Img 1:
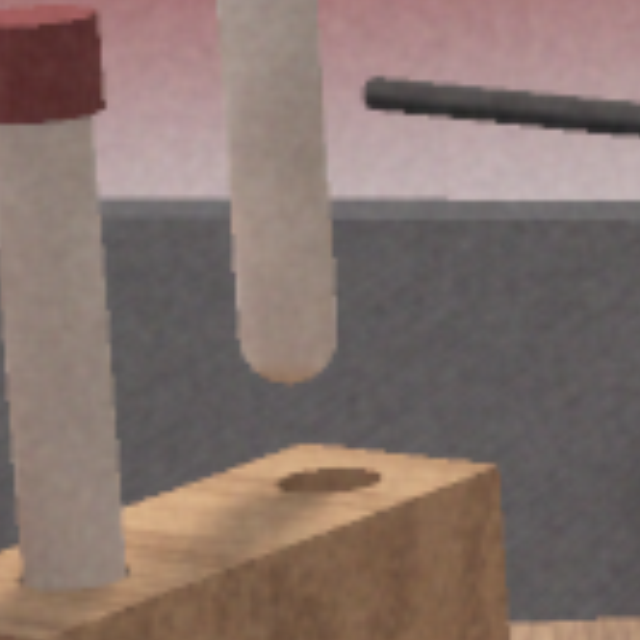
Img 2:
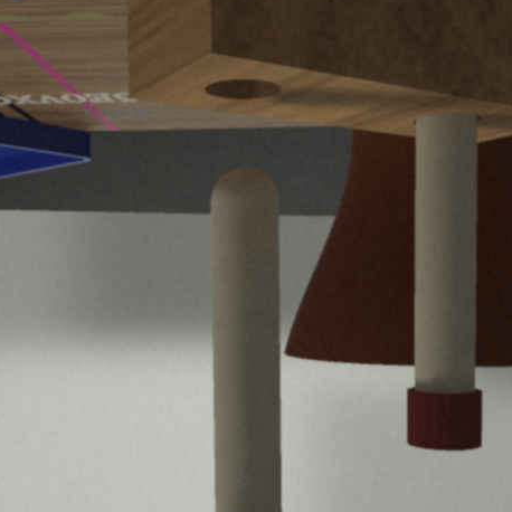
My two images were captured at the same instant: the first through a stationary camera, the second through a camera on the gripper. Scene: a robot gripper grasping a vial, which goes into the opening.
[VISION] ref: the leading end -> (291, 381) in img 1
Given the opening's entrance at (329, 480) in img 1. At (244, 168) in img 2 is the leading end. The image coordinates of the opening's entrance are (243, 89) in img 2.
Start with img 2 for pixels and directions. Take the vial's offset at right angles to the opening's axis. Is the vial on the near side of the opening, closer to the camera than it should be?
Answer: No
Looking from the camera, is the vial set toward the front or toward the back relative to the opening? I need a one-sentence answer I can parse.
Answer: It is set toward the back.
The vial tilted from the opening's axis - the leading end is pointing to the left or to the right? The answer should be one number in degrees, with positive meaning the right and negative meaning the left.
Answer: -0.4
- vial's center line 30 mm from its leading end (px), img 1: (270, 56)
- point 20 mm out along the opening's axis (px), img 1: (314, 266)
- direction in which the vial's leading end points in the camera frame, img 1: [0.06, 0.98, 0.18]
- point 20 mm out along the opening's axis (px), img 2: (244, 248)
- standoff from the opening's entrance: 0.9 cm
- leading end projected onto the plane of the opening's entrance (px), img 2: (243, 95)
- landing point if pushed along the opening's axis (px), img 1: (298, 482)
